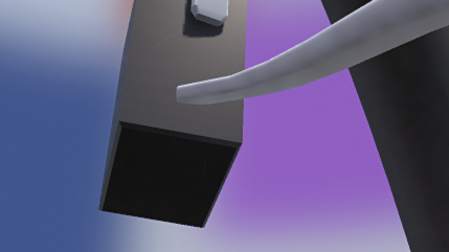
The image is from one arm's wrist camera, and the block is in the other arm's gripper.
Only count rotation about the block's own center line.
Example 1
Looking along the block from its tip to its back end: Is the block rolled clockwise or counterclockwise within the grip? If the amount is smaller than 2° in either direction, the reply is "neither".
Counterclockwise
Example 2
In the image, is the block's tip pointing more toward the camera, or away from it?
Toward
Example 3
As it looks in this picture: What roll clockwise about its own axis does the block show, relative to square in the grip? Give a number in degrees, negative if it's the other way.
-11
